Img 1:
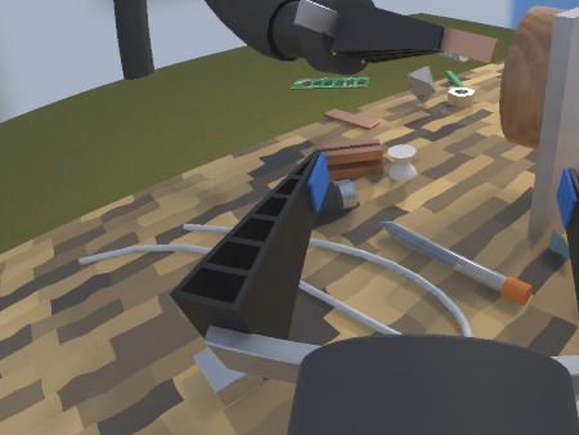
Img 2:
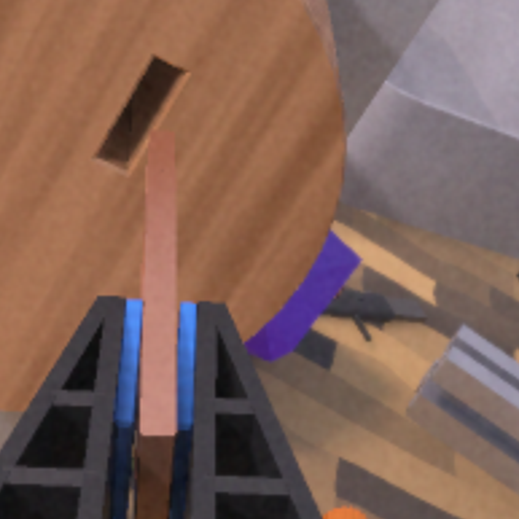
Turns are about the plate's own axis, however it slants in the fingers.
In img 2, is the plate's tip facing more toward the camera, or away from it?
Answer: away
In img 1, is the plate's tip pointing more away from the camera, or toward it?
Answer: toward
